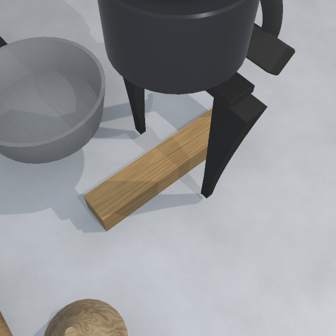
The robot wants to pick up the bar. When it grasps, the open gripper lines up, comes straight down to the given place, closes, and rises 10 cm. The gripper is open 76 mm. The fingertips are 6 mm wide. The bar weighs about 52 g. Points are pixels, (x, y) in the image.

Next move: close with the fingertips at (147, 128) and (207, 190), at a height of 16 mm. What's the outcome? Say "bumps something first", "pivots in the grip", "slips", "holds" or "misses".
holds
